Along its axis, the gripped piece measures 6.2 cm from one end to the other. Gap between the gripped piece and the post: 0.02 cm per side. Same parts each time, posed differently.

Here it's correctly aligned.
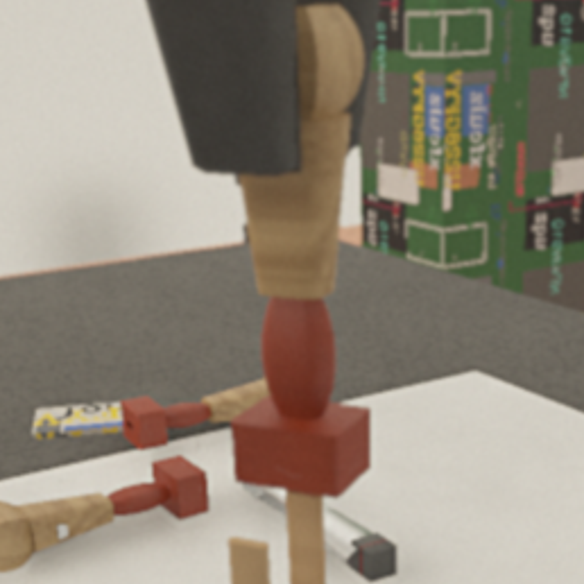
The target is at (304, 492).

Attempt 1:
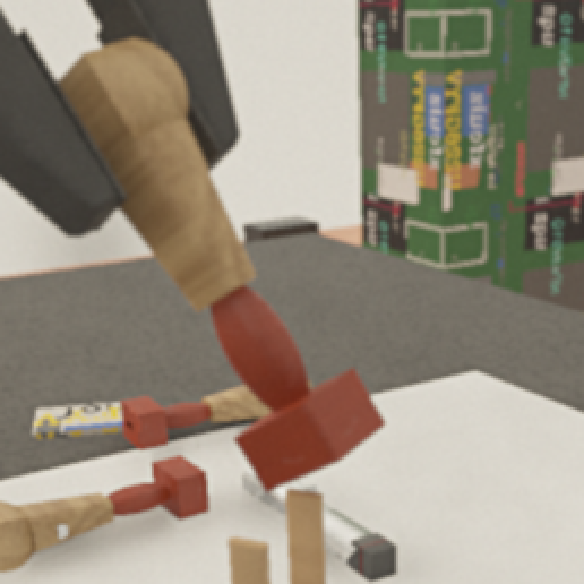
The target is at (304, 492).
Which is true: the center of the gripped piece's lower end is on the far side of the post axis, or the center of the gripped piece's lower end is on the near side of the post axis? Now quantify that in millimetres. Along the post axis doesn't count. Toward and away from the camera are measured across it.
Near side, 2 mm
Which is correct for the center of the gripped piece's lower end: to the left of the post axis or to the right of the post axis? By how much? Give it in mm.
Right, 3 mm
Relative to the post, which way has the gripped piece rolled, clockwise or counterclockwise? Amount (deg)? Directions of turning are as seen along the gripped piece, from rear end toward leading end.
Clockwise, 13.3°
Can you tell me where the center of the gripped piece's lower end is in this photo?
(326, 459)
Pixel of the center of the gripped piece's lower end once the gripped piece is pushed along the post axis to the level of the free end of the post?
(327, 496)
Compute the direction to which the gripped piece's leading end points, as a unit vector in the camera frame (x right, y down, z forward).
[0.51, 0.85, 0.09]

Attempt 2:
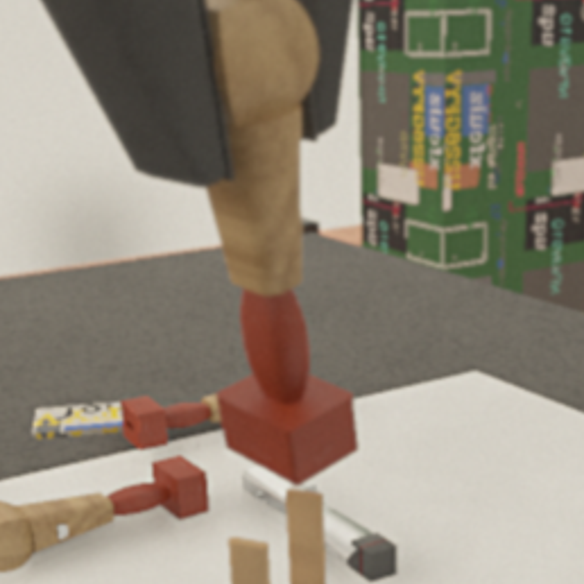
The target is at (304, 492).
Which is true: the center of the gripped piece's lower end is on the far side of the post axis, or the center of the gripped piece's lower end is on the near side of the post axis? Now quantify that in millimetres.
Far side, 3 mm
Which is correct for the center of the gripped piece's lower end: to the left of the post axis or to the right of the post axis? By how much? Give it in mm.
Left, 2 mm
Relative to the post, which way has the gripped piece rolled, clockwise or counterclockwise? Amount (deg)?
Clockwise, 23.8°
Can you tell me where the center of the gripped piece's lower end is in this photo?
(291, 449)
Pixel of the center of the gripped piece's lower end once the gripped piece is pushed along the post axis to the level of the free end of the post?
(293, 484)
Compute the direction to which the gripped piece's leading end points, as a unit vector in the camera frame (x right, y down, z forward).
[0.12, 0.85, 0.52]

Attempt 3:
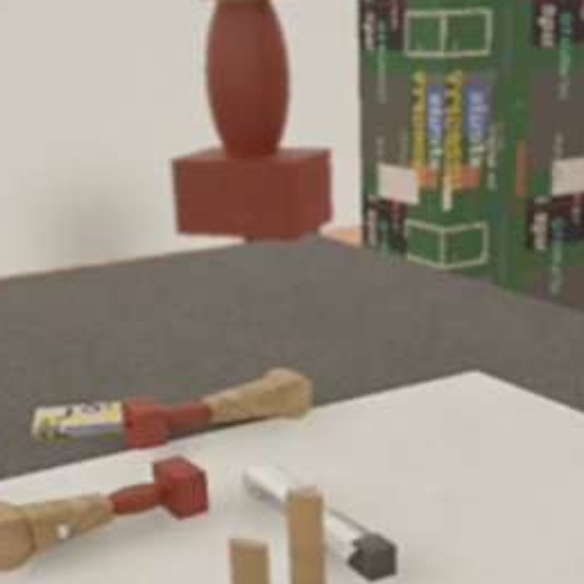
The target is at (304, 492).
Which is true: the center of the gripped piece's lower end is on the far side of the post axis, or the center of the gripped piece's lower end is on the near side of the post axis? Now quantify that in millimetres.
Near side, 8 mm
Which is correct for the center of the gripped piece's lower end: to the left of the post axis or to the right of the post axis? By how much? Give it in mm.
Left, 5 mm
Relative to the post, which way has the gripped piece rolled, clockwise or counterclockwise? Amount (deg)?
Counterclockwise, 1.8°
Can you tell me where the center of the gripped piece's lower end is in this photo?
(255, 228)
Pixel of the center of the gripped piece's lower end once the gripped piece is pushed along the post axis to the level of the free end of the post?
(270, 519)
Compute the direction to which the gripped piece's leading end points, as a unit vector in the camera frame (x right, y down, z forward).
[0.04, 0.93, 0.36]

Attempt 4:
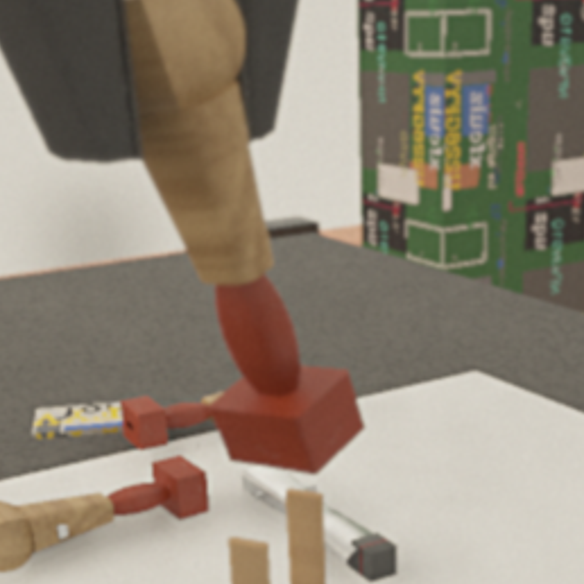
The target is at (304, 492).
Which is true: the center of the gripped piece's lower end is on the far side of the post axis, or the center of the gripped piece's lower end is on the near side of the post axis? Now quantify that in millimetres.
Near side, 2 mm
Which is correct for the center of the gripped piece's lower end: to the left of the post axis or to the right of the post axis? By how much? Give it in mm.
Left, 1 mm
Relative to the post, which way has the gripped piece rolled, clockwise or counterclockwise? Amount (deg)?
Clockwise, 13.7°
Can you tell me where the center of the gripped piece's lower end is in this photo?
(297, 445)
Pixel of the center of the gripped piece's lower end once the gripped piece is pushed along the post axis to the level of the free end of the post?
(299, 498)
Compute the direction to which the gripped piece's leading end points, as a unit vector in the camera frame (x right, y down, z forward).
[0.29, 0.84, 0.46]

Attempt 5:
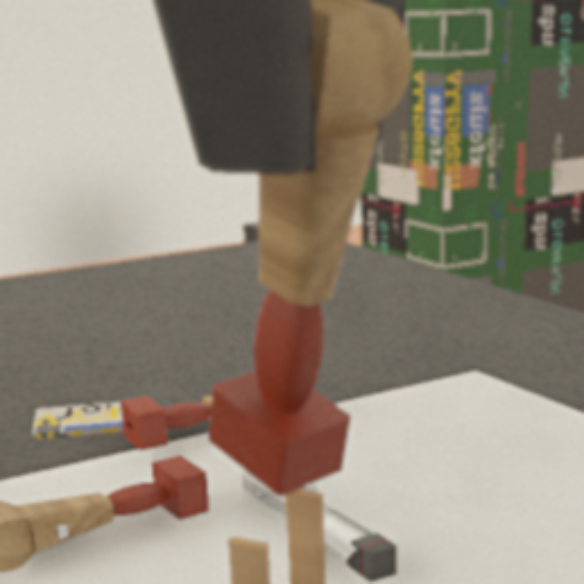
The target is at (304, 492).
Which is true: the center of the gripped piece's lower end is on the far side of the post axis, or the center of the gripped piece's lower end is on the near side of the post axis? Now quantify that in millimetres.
Far side, 1 mm
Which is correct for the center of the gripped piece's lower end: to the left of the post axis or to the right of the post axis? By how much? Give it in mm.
Left, 4 mm
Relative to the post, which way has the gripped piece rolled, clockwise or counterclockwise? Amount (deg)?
Clockwise, 22.7°
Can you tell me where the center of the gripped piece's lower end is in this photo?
(274, 456)
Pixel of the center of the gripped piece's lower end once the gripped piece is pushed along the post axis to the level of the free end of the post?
(276, 490)
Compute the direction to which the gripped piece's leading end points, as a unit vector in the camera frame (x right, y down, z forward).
[-0.11, 0.84, 0.54]

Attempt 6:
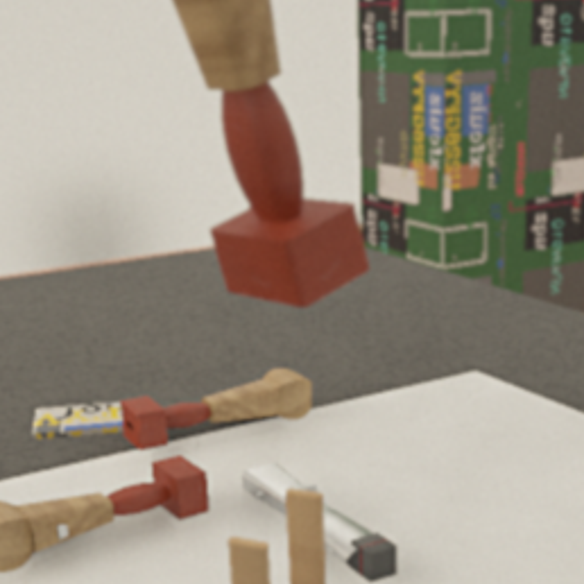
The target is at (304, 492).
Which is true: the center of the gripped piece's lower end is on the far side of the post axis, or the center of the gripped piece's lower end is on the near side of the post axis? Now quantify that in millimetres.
Near side, 2 mm
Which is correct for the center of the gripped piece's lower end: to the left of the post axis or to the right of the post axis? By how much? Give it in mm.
0 mm
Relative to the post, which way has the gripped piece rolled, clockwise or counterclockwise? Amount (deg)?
Clockwise, 23.7°
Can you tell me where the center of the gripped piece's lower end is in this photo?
(297, 281)
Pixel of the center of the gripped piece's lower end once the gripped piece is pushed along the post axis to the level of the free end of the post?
(306, 497)
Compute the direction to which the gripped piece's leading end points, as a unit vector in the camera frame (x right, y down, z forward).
[0.25, 0.85, 0.46]

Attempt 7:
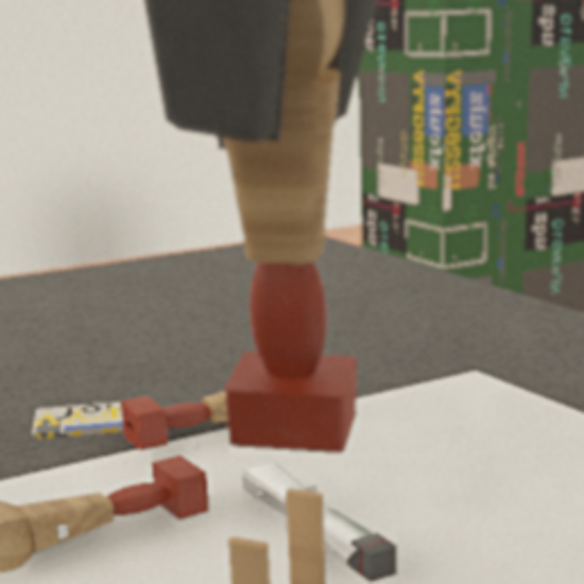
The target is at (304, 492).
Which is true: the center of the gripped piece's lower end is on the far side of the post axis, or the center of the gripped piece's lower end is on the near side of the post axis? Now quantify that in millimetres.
Far side, 3 mm
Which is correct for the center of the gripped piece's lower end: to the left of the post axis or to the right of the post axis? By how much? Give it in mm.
Left, 1 mm
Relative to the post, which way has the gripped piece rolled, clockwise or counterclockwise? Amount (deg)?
Counterclockwise, 14.0°
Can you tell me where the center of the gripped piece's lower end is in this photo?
(294, 430)
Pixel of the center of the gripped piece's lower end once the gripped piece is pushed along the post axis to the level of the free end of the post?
(296, 484)
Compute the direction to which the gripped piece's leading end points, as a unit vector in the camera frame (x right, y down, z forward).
[0.04, 0.87, 0.49]
